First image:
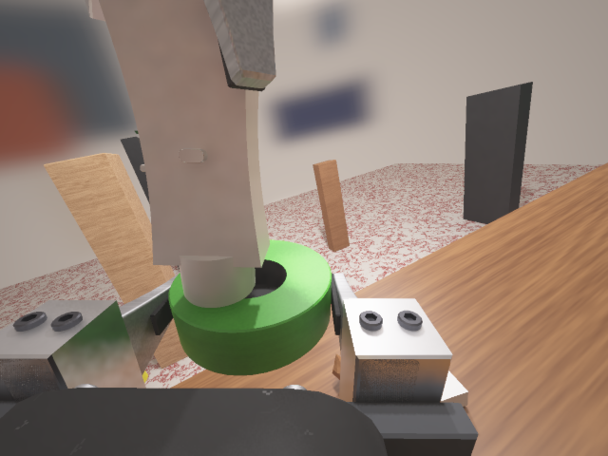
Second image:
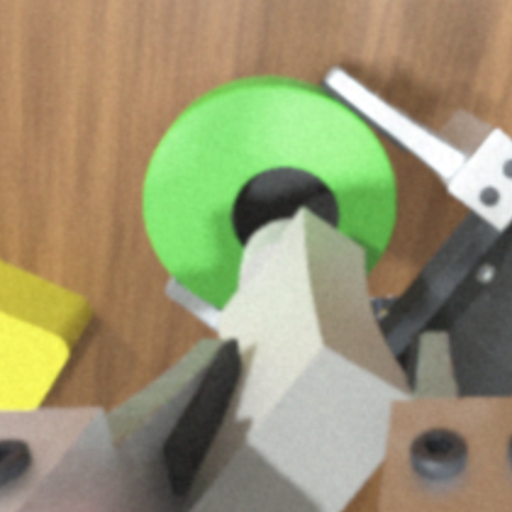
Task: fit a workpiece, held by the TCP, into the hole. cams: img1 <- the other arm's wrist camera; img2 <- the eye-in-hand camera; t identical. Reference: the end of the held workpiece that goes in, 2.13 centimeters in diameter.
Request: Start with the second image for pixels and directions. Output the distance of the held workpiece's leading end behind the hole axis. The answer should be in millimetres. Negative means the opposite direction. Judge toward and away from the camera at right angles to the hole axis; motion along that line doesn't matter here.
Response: 10.9

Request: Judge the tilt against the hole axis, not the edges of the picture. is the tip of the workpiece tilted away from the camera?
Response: yes

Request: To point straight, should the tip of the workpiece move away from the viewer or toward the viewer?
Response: toward

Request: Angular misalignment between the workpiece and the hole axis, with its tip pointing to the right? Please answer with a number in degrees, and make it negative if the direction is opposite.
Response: 1
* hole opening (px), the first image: (252, 276)
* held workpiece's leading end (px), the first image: (221, 287)
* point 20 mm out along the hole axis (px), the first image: (245, 222)
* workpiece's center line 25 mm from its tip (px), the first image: (212, 211)
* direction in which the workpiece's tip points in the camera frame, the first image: [-0.02, 0.94, 0.34]
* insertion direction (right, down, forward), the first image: [0.02, 0.93, 0.38]
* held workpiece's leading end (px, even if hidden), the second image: (291, 262)
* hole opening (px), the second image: (286, 217)
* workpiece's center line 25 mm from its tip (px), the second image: (293, 308)
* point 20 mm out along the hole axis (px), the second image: (289, 251)
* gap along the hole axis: 0.7 mm
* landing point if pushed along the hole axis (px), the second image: (291, 261)
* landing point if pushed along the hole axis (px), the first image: (221, 289)
